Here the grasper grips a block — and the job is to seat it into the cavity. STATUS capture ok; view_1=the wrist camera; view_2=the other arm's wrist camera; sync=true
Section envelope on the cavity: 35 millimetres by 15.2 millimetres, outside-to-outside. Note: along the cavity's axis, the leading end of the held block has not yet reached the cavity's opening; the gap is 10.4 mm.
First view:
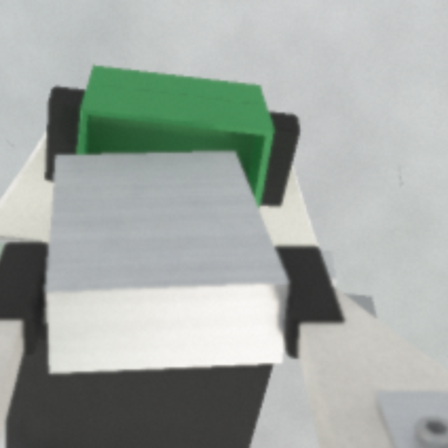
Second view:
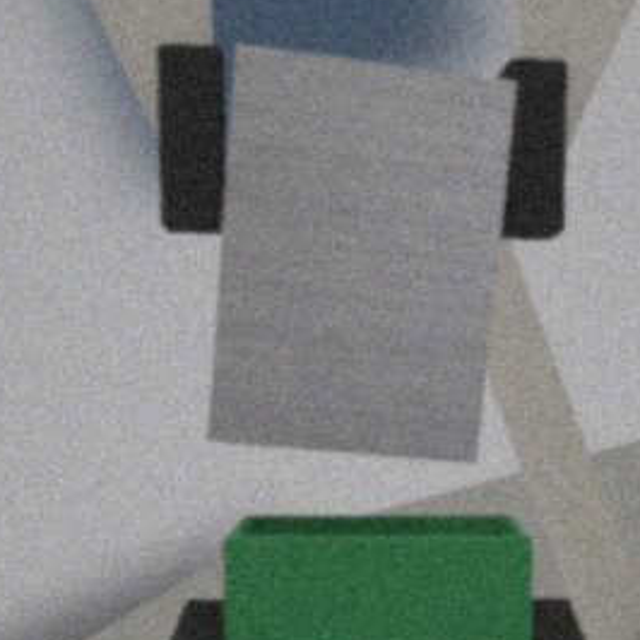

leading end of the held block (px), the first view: (145, 185)
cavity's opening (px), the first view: (172, 160)
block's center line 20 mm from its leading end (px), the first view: (153, 237)
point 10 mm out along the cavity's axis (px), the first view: (172, 182)
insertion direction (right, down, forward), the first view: [0.00, -0.38, 0.92]
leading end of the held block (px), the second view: (340, 447)
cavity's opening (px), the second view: (378, 525)
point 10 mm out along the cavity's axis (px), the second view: (378, 449)
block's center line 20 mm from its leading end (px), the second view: (354, 290)
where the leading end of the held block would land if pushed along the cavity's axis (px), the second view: (340, 526)
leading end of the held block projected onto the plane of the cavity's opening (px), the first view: (147, 163)
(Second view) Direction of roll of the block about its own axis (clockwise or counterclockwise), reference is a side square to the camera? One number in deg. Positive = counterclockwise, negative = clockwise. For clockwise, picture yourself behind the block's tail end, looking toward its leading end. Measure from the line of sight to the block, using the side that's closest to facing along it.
5
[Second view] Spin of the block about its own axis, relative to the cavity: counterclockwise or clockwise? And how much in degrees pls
6 degrees counterclockwise
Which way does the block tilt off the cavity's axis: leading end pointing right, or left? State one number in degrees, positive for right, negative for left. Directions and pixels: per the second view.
-5
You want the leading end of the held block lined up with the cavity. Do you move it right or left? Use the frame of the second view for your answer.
right
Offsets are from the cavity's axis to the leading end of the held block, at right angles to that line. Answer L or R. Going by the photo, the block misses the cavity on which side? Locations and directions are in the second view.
L
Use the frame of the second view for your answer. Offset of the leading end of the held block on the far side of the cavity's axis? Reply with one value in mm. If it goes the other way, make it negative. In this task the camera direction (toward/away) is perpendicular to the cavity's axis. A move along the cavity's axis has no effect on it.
-1.1
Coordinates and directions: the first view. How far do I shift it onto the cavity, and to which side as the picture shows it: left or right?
5.0 mm to the right
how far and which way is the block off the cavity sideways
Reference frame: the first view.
5.0 mm left
